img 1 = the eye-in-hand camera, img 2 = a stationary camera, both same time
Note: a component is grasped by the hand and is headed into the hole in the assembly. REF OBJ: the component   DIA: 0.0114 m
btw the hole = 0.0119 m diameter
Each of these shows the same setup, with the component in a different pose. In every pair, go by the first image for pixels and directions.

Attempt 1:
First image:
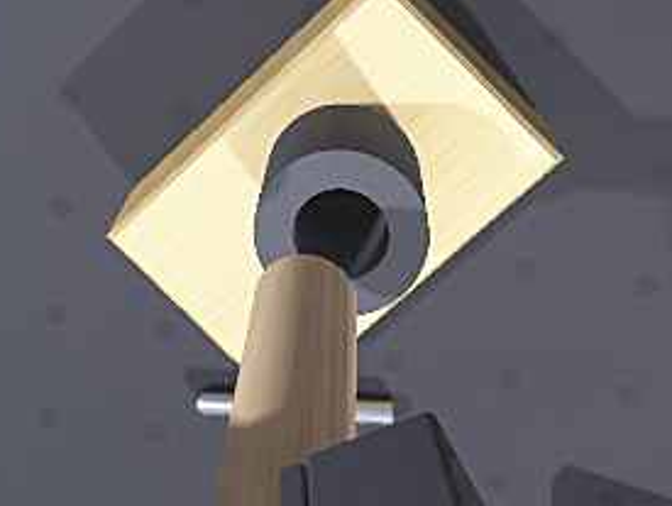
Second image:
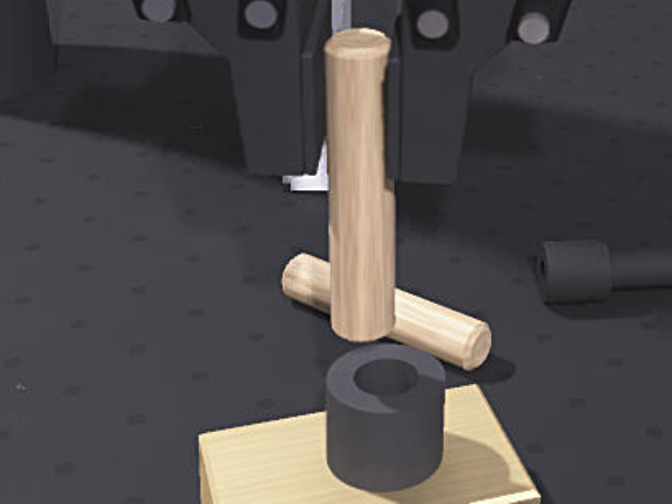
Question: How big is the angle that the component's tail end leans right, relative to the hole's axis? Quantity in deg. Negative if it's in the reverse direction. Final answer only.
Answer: 0

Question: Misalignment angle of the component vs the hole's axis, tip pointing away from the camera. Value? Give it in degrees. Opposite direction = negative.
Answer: -3

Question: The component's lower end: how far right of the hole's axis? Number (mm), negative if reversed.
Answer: -3.5
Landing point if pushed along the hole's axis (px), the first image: (310, 249)

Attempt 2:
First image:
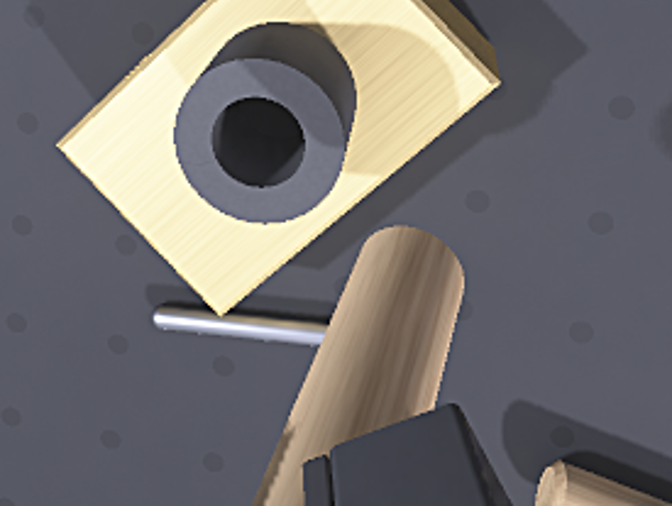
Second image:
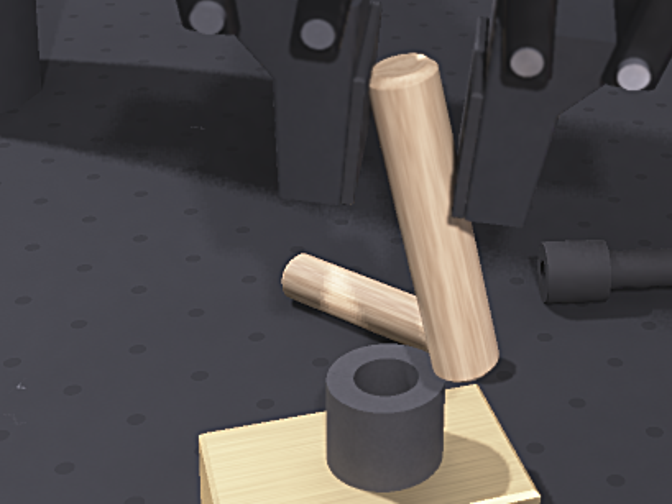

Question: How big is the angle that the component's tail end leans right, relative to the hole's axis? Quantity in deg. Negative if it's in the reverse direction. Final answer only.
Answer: -8

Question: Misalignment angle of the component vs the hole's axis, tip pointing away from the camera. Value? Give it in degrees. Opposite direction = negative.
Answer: -10

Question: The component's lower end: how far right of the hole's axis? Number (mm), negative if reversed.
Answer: 20.8
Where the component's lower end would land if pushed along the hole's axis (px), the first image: (416, 210)

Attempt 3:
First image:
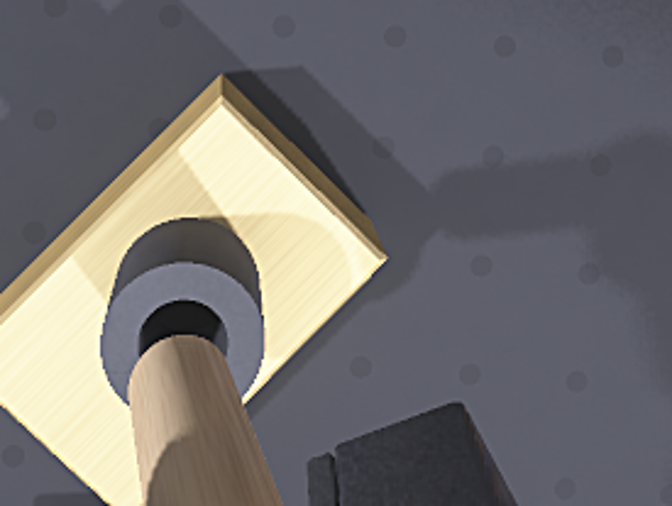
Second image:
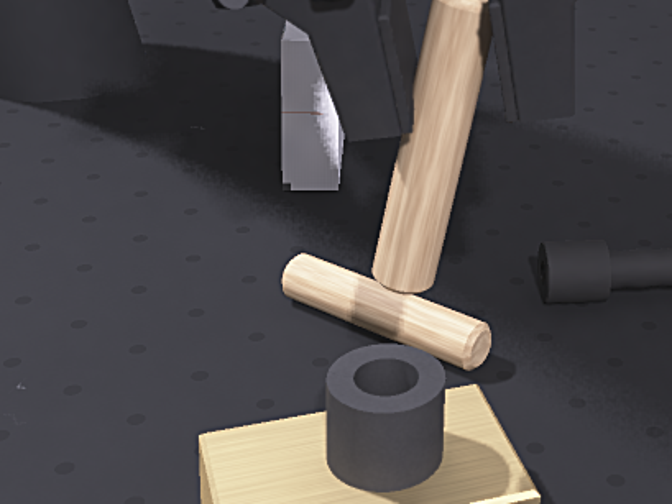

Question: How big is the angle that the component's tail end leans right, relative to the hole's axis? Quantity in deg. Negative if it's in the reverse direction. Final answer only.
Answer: 9

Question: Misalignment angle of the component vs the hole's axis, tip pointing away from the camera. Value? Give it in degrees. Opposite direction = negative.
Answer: 5
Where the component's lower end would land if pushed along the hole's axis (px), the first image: (185, 310)

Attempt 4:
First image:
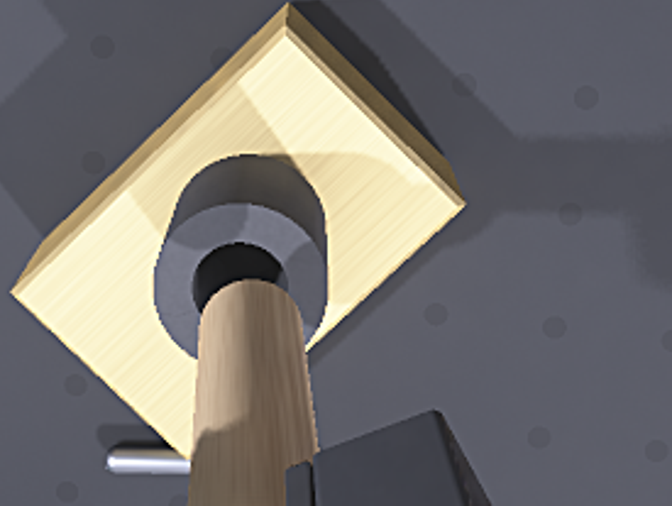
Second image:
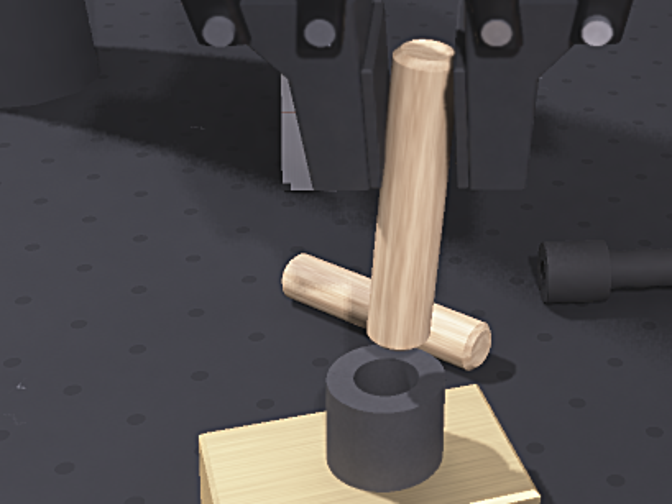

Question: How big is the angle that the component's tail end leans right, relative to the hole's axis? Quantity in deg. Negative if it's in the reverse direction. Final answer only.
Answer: 5

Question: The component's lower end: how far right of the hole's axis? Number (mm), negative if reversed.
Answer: 1.7
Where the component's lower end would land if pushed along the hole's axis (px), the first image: (255, 283)
